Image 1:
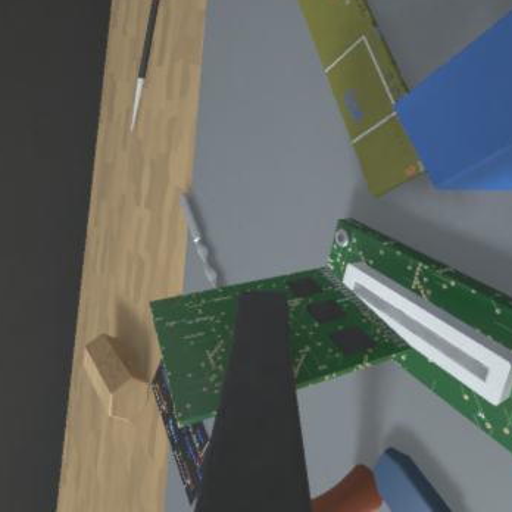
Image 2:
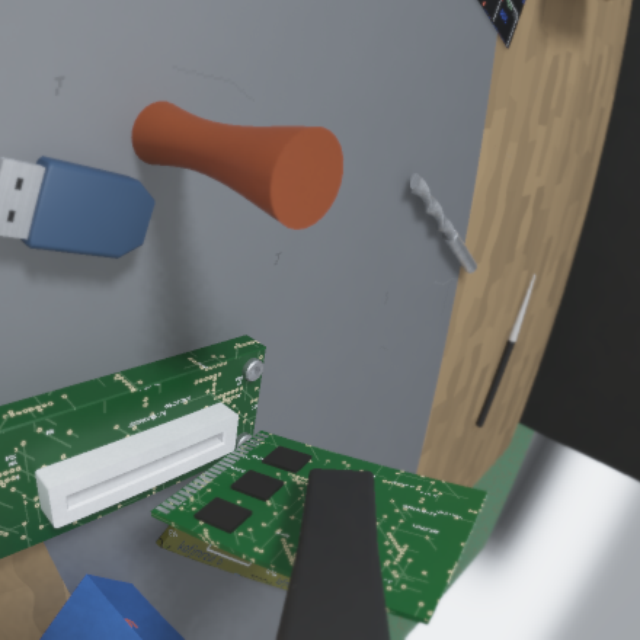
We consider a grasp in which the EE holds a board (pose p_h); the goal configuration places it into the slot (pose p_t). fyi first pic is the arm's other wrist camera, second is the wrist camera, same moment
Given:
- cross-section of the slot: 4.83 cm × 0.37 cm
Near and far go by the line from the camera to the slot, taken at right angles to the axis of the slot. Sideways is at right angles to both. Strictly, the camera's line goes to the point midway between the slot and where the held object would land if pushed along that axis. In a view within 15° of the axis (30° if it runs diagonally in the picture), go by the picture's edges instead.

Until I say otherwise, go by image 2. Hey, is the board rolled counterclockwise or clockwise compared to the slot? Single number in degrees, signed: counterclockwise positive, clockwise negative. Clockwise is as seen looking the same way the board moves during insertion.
0
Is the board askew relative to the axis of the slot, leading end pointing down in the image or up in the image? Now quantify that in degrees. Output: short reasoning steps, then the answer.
Leading end at (211, 469)
50 mm back along its center line: (395, 531)
If it were straight, that would be at (365, 586)
The difference has a component of 62.5 px up in the image
At about 4.51 px/mm, that's 62.5 / 4.51 = 13.9 mm
Its back end leans asin(13.9 / 50) = 16° that way, so its leading end points down in the image
So: down, 16°
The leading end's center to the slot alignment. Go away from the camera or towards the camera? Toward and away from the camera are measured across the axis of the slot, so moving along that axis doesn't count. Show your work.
Image 2: leading end at (211, 469), slot at (152, 468)
Image 1: leading end at (363, 302), slot at (409, 323)
Let g be the gap along the axis, d the offset away from image 2's camera, and s the offset downward in image 2
s ≈ -10.1 mm
In image 2 it looks 10.9 mm out along the axis: 0.79 g + 0.62 d + 0.03 s = 10.9
In image 1 it looks -10.0 mm across the axis (down is positive): -0.99 d + 0.17 s = -10.0
Solving: g = 7.6 mm, d = 8.4 mm
So: towards
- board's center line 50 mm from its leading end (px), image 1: (217, 339)
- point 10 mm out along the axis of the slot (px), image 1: (390, 329)
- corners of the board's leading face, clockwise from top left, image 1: (327, 266), (412, 346), (411, 351), (326, 270)
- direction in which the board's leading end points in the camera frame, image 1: [0.92, -0.07, 0.38]
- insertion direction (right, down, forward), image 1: [0.80, 0.06, 0.60]
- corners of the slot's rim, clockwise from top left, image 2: (67, 497), (224, 432), (223, 443), (69, 508)
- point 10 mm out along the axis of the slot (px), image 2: (176, 491)
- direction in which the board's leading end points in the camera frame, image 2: [-0.90, -0.14, 0.41]
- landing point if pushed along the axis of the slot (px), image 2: (192, 453)
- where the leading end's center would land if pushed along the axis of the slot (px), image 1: (377, 299)
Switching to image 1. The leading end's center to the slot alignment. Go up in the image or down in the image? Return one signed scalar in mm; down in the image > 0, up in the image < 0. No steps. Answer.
9.5
